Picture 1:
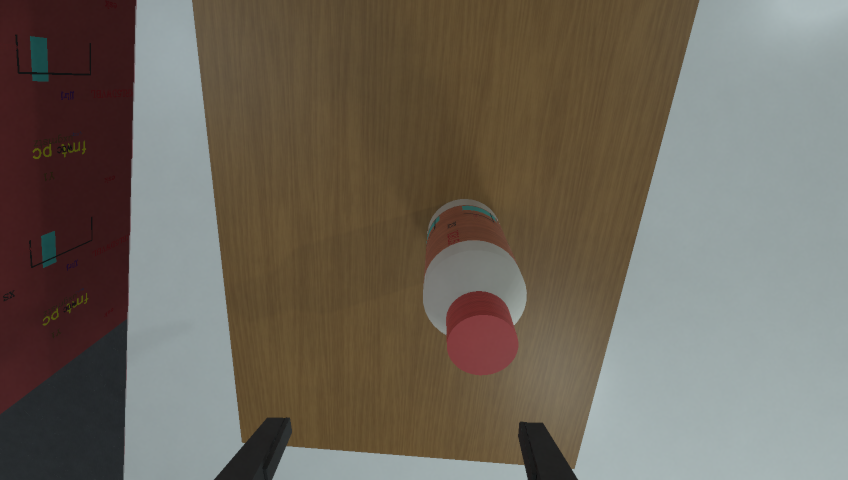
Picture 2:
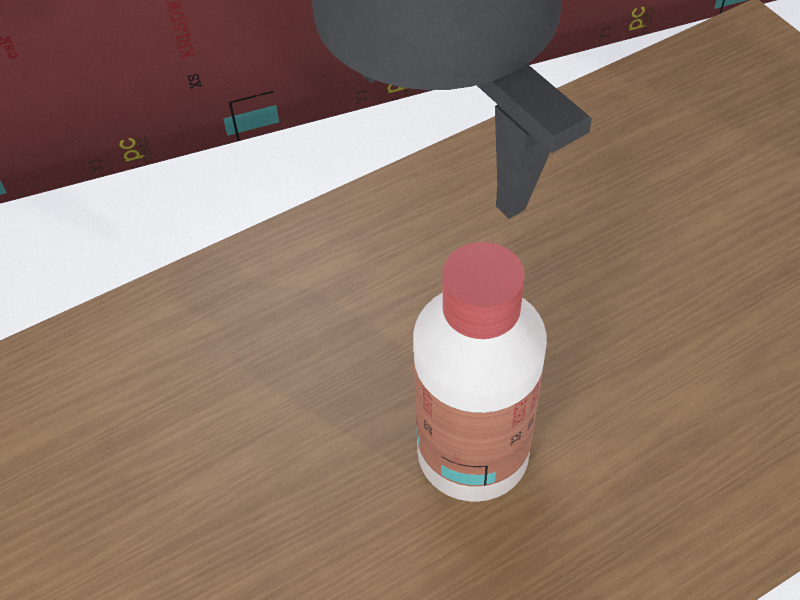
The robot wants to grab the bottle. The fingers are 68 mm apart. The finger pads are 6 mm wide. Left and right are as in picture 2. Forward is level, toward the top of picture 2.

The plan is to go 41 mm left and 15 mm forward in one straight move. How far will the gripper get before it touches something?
All the way
